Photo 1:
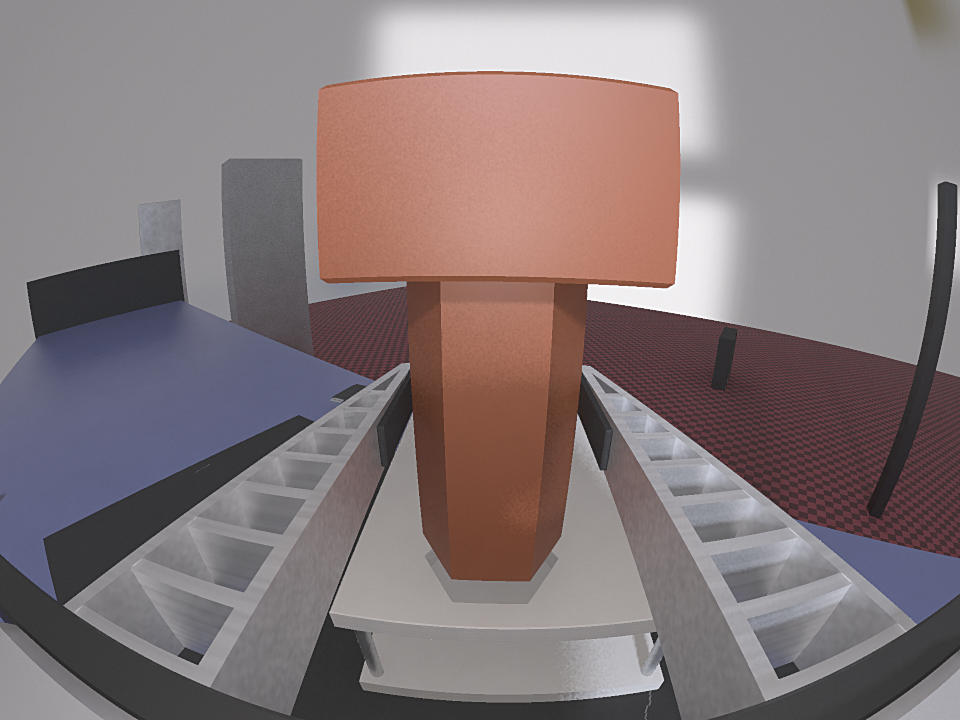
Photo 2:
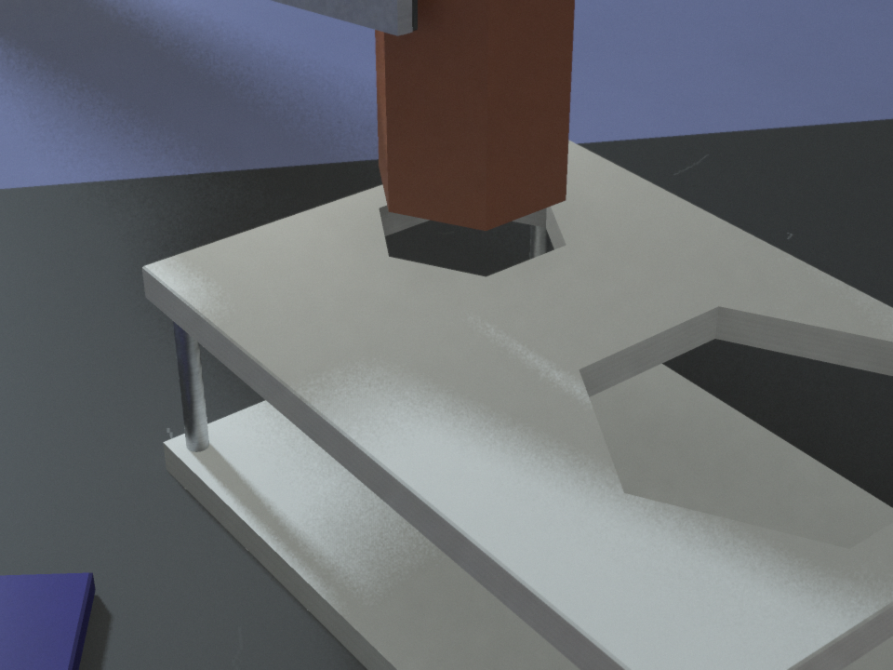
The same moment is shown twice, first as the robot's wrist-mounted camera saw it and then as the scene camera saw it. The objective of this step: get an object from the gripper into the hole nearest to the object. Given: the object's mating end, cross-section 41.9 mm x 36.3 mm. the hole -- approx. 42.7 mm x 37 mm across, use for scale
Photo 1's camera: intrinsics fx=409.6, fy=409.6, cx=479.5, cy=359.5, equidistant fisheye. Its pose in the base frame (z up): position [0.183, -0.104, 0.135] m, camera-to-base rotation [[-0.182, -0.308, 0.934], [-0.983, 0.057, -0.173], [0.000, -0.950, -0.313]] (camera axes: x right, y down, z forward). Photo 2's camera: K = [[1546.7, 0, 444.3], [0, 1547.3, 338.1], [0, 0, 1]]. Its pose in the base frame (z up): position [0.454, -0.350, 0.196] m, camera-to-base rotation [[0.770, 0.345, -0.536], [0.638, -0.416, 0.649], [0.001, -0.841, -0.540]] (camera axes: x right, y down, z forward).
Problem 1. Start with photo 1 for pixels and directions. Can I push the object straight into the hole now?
Yes. It's lined up and straight, so guide it straight in.
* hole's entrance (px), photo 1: [491, 558]
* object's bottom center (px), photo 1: [492, 536]
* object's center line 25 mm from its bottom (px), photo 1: [493, 468]
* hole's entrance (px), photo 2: [470, 226]
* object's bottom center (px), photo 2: [470, 182]
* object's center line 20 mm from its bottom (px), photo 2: [471, 93]
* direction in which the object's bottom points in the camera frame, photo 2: [0.00, 0.84, 0.54]
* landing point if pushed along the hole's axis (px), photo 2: [469, 225]
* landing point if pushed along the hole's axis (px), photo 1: [491, 559]
